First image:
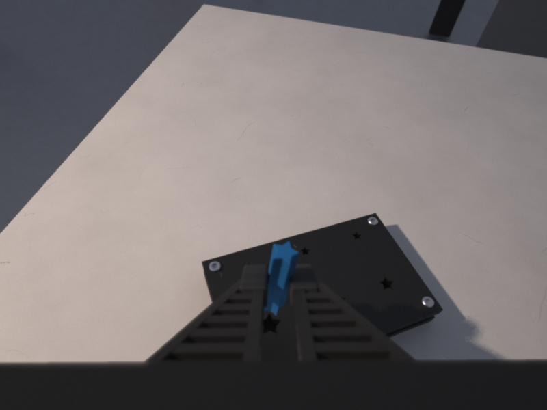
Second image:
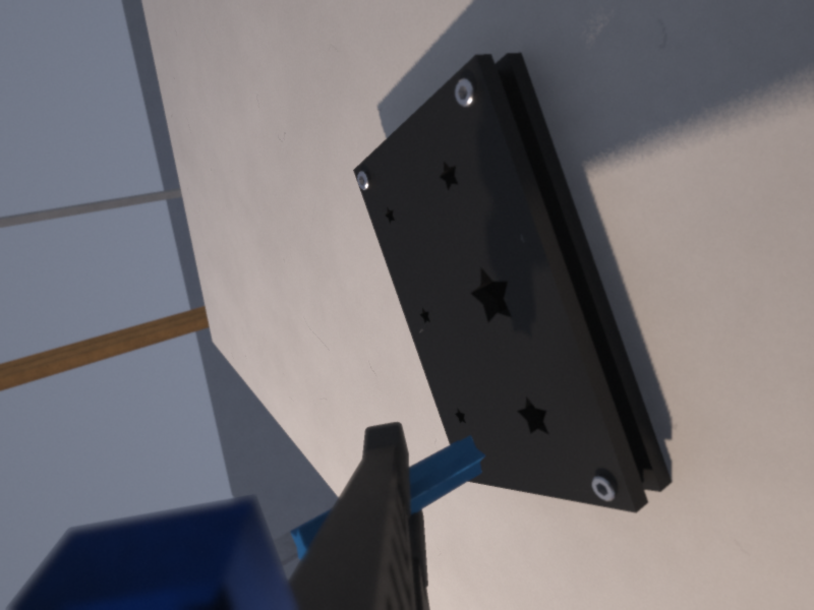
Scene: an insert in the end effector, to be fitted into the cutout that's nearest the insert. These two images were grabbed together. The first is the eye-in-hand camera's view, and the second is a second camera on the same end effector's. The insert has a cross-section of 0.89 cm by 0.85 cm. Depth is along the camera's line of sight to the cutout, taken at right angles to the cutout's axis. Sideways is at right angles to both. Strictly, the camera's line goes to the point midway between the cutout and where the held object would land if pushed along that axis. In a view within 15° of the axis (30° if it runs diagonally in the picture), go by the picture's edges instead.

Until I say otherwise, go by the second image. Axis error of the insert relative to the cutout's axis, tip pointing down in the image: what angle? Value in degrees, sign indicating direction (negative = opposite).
1

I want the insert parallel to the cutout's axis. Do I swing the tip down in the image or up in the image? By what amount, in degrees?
1 degree up

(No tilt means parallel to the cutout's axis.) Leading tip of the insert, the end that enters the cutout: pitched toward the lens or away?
Away

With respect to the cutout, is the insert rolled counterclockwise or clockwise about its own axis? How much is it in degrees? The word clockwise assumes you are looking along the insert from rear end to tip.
21 degrees clockwise

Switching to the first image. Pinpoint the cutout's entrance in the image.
(269, 324)

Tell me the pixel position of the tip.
(272, 305)

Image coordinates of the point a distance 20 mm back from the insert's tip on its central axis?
(277, 283)

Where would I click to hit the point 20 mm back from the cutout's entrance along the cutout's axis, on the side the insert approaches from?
(272, 305)

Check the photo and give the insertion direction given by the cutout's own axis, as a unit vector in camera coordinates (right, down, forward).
[-0.06, 0.64, 0.77]

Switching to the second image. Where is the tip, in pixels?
(472, 453)

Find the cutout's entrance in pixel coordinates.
(533, 417)

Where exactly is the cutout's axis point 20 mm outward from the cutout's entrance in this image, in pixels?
(474, 452)

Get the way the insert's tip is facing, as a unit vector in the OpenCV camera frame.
[0.79, -0.25, 0.56]

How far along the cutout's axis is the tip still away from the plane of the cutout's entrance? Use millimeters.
20.5 mm

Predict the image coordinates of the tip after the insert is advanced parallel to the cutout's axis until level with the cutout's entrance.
(533, 417)

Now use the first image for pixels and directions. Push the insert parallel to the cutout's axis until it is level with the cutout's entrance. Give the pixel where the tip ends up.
(269, 324)
